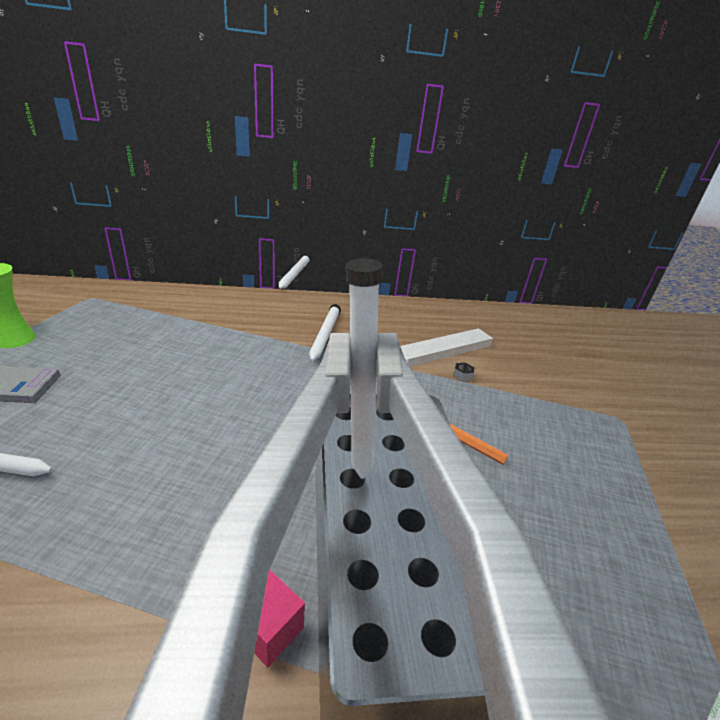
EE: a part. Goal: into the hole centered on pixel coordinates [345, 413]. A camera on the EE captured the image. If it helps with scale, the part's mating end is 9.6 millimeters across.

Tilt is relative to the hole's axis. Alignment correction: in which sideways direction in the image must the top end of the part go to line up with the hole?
Right
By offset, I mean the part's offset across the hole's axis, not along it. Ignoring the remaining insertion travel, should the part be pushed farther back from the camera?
Yes.
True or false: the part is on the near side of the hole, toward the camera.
True
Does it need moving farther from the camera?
Yes.
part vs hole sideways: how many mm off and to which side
12 mm, right
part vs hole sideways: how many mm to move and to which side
12 mm, left
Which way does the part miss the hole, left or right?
right
